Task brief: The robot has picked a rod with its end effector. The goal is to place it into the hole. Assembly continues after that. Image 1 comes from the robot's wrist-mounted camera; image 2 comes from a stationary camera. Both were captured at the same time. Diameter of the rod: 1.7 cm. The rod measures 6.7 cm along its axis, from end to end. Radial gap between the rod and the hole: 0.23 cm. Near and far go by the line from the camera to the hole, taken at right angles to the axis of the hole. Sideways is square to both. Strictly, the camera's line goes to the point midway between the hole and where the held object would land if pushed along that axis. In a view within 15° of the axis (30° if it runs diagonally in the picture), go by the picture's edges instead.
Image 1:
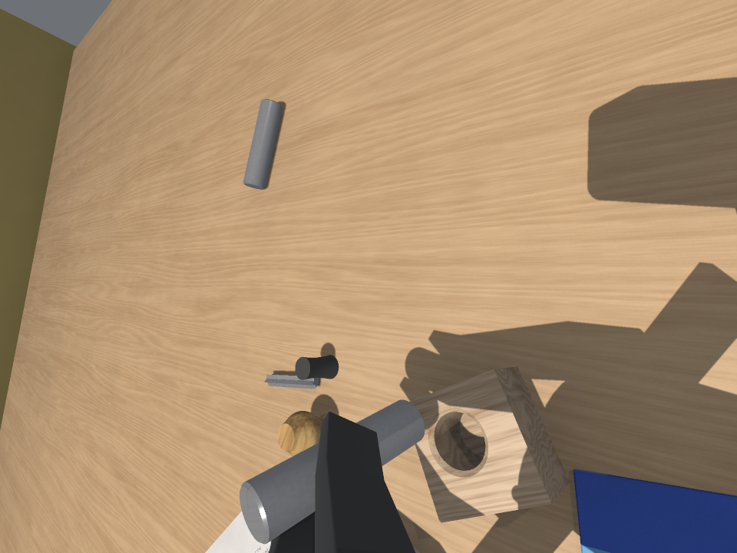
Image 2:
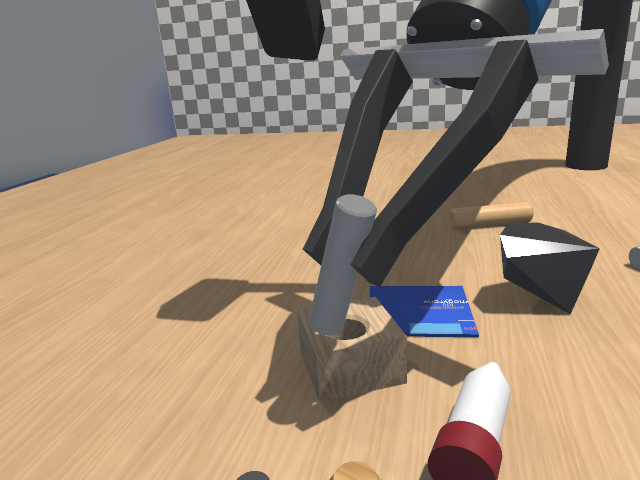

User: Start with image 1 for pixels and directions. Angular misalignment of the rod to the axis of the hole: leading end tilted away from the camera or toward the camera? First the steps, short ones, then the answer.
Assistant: If it were straight, the rod would be seen about 34° from end-on
It's seen about 50° from end-on
Its rear end leans 50 - 34 = 16° away from the camera, so its leading end points toward the camera
Answer: Toward

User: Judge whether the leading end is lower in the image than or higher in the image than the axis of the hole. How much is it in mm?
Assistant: Higher, 12.7 mm

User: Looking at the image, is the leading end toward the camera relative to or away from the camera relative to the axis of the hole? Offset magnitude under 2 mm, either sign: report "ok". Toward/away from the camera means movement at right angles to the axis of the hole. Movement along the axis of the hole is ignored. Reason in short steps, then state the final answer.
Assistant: Image 1: leading end at (409, 419), hole at (456, 441)
Image 2: leading end at (325, 324), hole at (345, 326)
Let g be the gap along the axis, d the offset away from image 1's camera, and s the offset downward in image 1
s ≈ -12.7 mm
In image 1 it looks 13.6 mm out along the axis: 0.48 g + 0.87 d + 0.07 s = 13.6
In image 2 it looks 1.5 mm out along the axis: 0.86 g - 0.49 d + 0.14 s = 1.5
Solving: g = 10.1 mm, d = 11.1 mm
Answer: Away
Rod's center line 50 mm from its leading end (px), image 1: (302, 483)
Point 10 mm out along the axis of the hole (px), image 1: (444, 446)
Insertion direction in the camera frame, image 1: [0.63, 0.15, 0.77]
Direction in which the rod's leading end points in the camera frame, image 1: [0.74, -0.15, 0.66]
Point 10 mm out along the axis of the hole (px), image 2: (344, 309)
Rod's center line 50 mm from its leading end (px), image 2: (348, 238)
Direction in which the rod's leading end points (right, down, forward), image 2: [-0.18, 0.82, 0.54]
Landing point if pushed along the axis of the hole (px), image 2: (326, 342)
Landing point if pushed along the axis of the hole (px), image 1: (422, 416)
